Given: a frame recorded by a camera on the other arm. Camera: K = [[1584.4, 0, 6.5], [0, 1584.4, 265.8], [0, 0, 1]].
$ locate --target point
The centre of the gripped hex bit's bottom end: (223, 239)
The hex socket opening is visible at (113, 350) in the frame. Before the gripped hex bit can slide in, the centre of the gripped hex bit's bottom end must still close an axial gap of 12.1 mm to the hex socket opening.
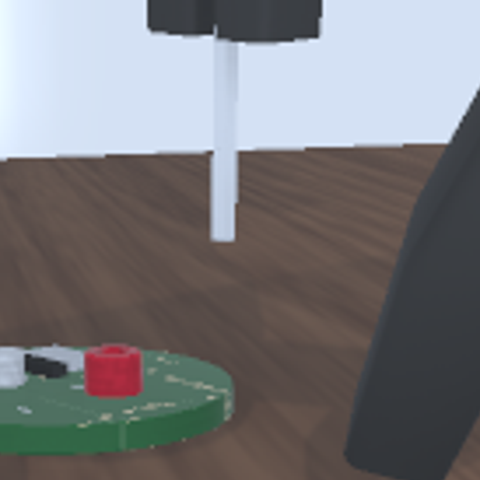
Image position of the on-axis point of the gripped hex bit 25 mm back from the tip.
(226, 45)
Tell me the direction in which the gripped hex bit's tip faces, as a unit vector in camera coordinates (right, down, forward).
[0.02, 0.97, 0.25]
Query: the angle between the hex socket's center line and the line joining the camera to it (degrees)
78.0°
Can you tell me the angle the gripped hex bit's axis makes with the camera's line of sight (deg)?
76.4°
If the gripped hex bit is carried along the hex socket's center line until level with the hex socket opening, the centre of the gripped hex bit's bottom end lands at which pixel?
(224, 331)
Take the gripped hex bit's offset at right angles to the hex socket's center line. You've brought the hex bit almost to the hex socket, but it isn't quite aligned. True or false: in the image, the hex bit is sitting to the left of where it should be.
False
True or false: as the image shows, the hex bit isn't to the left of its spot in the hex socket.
True
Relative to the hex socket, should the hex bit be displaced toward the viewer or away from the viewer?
Toward the viewer
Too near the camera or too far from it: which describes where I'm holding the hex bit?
Too far from it.
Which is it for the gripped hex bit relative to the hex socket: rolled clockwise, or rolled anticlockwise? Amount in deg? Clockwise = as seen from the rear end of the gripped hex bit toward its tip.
Unclear from this view: probably between 27.0° clockwise and 34.0° anticlockwise. A closer look or another angle would help.
